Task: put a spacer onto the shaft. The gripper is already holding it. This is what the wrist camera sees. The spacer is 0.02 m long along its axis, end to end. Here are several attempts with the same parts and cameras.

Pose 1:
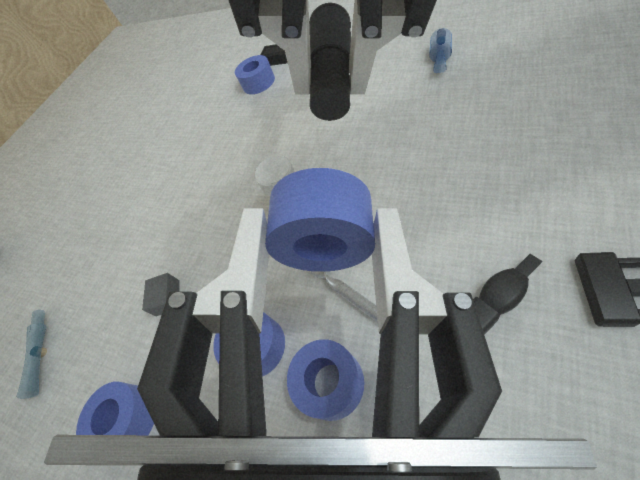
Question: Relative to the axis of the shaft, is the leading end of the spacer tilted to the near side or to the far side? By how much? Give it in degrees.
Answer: 6 deg to the far side
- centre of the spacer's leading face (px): (320, 201)
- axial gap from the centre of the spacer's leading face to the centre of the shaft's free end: 46 mm

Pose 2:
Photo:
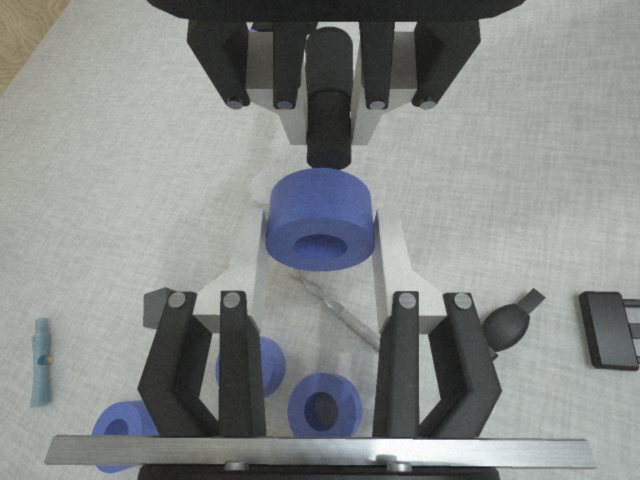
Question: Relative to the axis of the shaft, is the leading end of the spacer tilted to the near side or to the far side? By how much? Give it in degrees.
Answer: 14 deg to the far side
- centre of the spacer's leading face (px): (320, 201)
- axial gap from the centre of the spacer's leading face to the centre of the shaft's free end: 17 mm

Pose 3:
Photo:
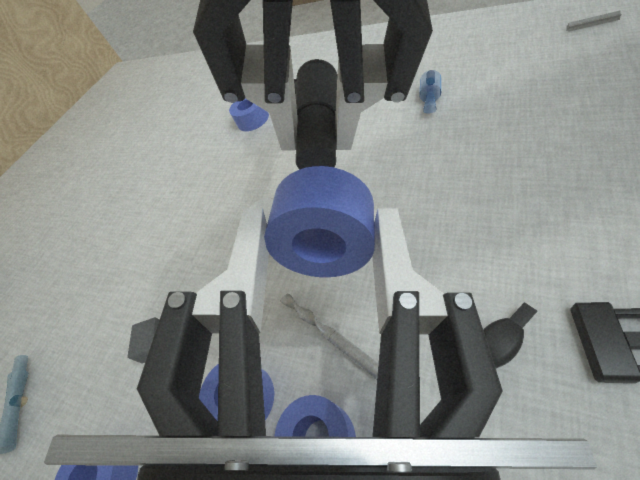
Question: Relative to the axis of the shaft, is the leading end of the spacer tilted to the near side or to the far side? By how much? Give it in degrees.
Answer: 11 deg to the far side
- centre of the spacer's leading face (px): (323, 205)
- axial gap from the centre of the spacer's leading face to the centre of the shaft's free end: 25 mm

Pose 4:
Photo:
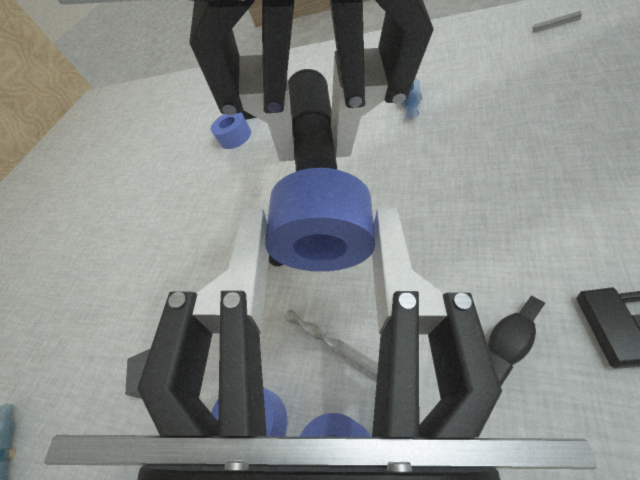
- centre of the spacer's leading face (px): (320, 201)
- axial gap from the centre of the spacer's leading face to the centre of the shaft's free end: 19 mm

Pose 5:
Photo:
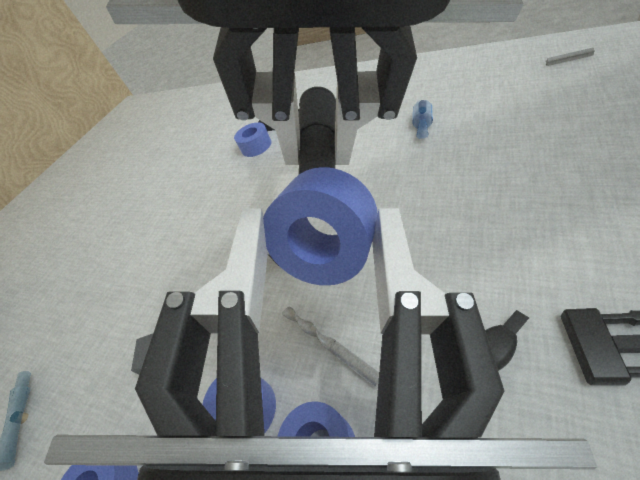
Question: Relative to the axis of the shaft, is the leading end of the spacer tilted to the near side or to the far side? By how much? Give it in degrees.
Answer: 23 deg to the far side
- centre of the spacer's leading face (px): (328, 213)
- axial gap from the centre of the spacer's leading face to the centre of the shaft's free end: 32 mm

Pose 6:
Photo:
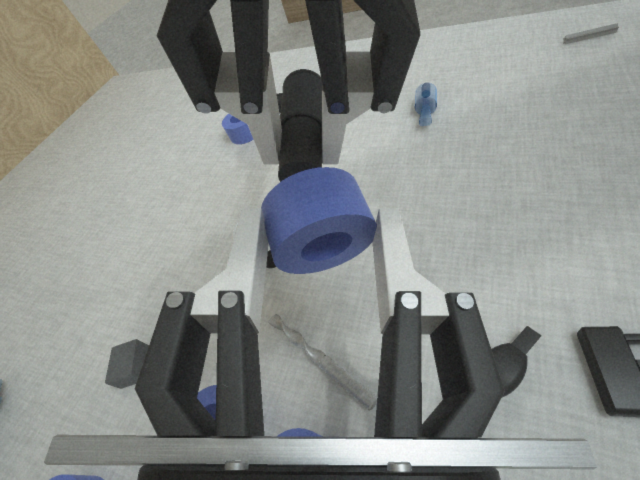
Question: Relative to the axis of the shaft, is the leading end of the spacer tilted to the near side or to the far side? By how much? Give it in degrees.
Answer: 0 deg
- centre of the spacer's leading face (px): (310, 202)
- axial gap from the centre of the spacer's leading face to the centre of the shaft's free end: 13 mm
